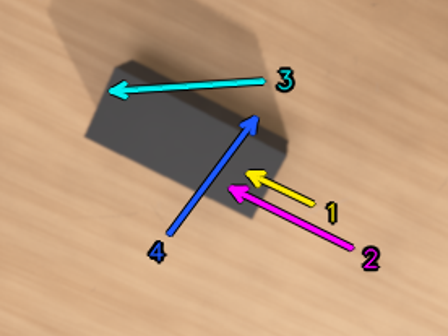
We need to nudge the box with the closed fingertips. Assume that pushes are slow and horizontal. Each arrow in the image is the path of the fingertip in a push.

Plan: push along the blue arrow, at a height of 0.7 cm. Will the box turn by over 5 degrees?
Yes
